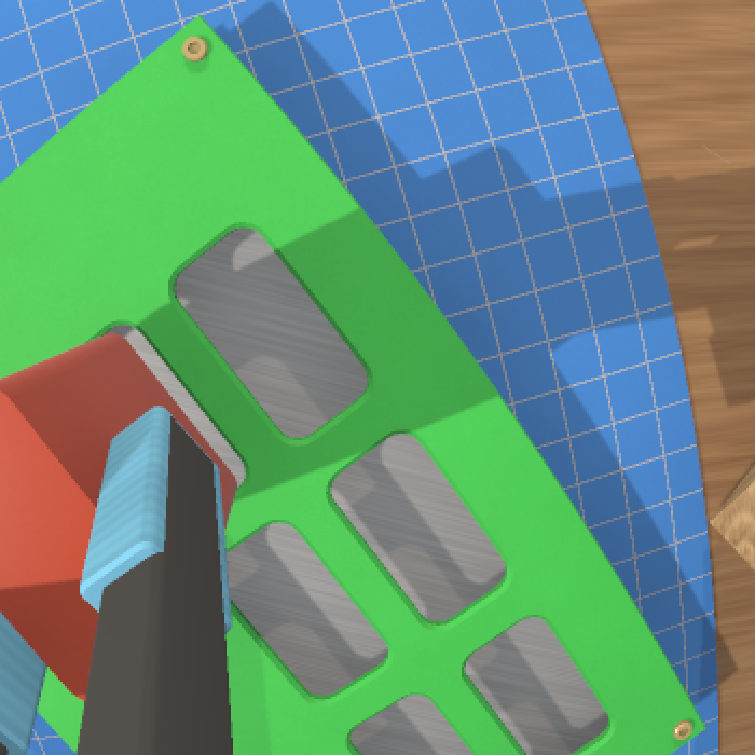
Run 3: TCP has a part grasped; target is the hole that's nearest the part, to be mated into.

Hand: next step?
It's lined up and straight, so guide it straight in.
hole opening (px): (150, 428)
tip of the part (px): (142, 437)
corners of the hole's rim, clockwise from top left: (48, 379), (125, 315), (254, 478), (173, 536)
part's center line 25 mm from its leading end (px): (112, 471)
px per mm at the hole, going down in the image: 4.8
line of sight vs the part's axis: 17 degrees
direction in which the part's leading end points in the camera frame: [0.15, -0.16, 0.98]
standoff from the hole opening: 0.0101 m
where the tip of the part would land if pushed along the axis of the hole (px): (152, 426)
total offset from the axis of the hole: 0.0006 m
